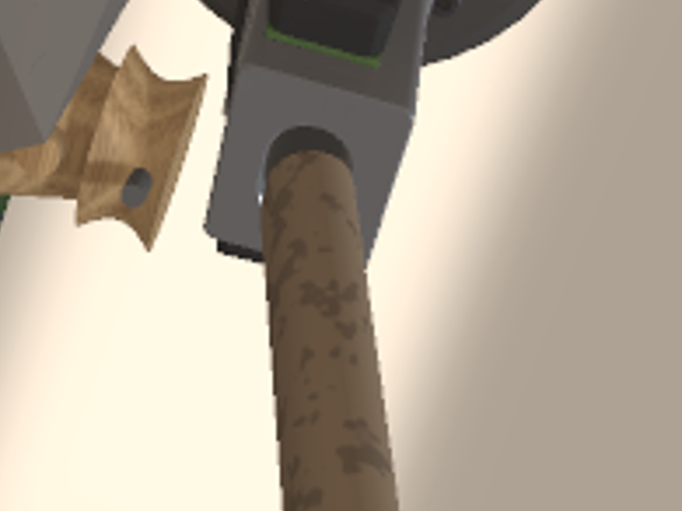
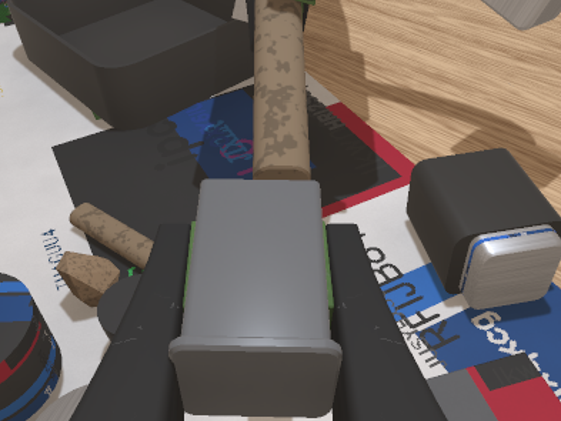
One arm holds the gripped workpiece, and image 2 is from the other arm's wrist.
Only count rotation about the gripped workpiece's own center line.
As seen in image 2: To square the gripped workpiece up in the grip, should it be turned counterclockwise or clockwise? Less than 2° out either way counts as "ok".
clockwise
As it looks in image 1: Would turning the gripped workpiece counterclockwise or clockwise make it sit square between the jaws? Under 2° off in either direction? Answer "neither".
counterclockwise
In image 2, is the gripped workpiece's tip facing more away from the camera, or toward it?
toward
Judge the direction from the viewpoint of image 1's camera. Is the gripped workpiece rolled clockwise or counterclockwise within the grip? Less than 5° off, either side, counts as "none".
clockwise
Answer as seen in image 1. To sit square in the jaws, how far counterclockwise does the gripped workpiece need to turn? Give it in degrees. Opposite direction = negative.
12
